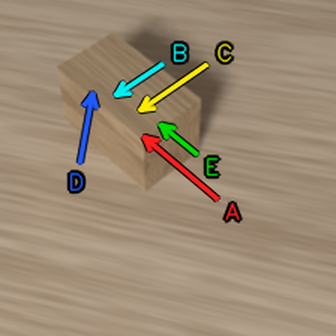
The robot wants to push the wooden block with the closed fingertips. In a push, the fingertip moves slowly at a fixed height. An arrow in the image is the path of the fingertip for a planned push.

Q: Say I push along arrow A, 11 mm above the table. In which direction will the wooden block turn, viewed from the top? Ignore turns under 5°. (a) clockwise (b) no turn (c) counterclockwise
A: b
